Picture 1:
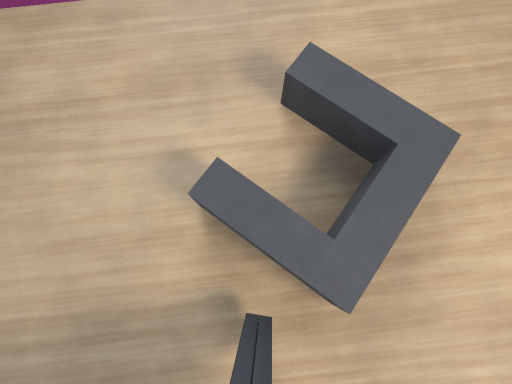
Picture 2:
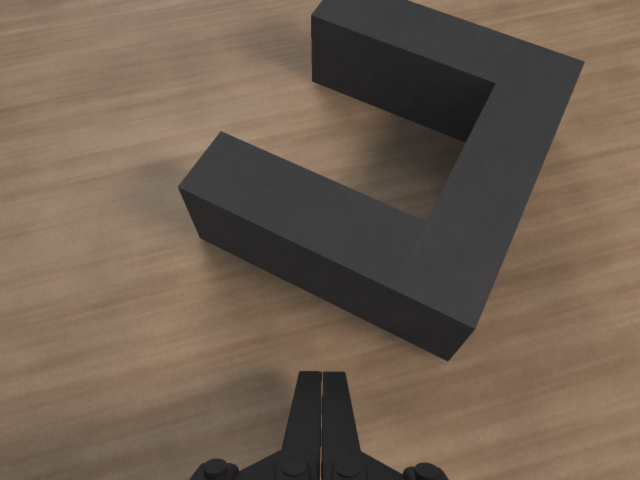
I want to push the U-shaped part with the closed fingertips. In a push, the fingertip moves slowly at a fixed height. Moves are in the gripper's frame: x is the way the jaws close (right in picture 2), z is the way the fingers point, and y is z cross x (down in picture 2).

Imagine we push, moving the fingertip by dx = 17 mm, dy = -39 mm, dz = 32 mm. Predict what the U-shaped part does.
It slides along with almost no turn.

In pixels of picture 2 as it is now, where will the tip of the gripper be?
(377, 248)

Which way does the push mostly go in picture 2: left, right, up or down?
up
